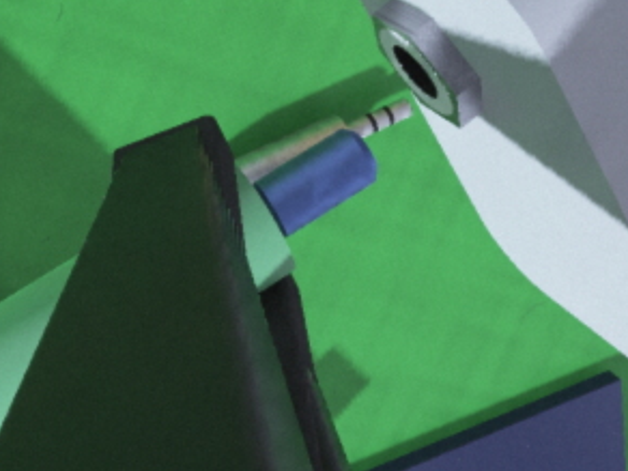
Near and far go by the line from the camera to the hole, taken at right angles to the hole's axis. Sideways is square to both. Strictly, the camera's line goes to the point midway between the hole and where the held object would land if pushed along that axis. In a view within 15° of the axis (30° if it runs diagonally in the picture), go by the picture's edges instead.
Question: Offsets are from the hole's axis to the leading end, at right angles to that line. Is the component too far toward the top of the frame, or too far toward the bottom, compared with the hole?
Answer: Too far toward the bottom
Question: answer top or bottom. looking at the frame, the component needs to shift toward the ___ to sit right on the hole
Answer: top
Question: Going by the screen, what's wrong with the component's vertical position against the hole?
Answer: It's low
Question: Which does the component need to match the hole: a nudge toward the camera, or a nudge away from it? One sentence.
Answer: It needs a nudge away from the camera.
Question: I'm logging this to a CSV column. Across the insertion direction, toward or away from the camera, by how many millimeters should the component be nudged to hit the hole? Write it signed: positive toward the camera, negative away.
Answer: -3.6
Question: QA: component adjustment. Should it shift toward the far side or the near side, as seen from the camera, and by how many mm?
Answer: Far side, 3.6 mm
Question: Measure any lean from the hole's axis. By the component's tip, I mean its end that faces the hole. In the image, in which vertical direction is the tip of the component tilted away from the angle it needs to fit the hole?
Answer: Down
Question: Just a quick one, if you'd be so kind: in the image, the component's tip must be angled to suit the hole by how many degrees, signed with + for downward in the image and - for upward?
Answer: -6.2°
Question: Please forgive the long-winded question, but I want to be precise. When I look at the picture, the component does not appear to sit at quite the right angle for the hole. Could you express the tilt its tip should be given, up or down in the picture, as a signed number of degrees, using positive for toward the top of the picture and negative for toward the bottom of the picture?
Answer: +6.2°
